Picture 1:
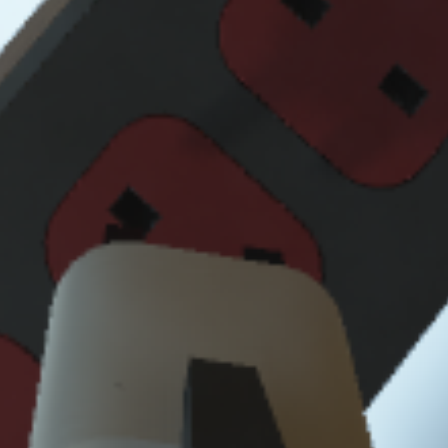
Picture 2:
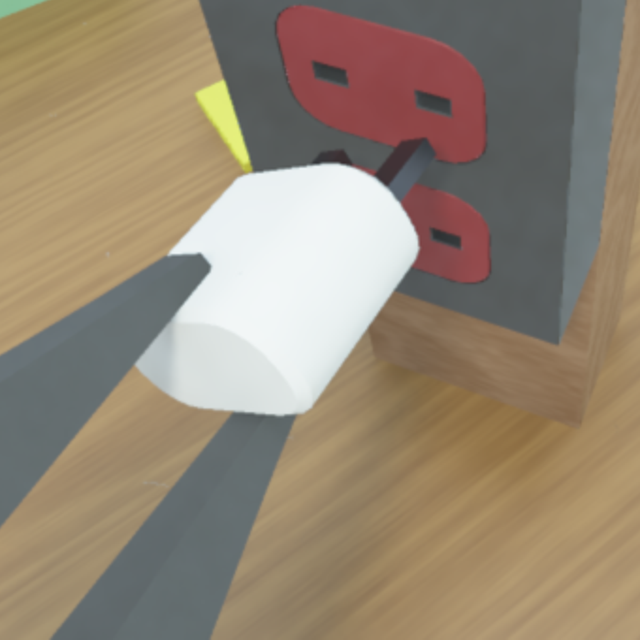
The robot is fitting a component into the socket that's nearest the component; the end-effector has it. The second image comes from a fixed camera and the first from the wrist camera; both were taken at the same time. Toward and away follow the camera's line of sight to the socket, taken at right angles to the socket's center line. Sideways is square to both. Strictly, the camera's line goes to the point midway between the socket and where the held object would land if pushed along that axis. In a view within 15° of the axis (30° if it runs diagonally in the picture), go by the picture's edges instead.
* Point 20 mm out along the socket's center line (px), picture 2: (334,164)
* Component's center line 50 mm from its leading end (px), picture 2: (221,344)
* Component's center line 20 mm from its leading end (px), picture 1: (196,338)
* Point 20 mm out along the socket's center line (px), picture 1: (188,326)
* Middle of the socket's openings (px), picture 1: (184,259)
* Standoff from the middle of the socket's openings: 0.010 m

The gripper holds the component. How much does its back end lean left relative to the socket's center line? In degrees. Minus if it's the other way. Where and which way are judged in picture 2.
+7
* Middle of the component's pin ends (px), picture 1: (192,247)
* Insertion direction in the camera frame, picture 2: [0.37, -0.74, 0.56]

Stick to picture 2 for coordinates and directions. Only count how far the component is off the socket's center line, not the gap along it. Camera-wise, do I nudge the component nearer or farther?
nearer

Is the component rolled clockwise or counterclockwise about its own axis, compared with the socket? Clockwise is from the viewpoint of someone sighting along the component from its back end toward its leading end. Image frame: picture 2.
Counterclockwise

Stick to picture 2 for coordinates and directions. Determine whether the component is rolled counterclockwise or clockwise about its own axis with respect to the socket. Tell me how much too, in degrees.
Counterclockwise, 32 degrees
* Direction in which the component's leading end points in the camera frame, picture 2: [0.44, -0.65, 0.62]

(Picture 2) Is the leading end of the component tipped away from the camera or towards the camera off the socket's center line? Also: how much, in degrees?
Away, 4 degrees

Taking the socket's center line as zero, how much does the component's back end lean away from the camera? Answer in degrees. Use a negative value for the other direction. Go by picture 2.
-4
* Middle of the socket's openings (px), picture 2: (381,88)
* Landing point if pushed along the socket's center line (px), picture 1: (189,217)
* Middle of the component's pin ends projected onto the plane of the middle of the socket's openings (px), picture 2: (400,112)
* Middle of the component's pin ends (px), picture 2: (377,151)

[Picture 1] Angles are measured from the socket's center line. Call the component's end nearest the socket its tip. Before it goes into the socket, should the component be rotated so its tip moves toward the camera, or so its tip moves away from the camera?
It should be rotated so its tip moves away from the camera.

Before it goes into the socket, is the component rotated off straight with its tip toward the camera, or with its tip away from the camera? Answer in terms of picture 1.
It's rotated with its tip toward the camera.

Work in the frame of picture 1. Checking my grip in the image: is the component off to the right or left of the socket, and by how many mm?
Right, 1 mm

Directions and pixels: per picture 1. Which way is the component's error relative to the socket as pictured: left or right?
Right
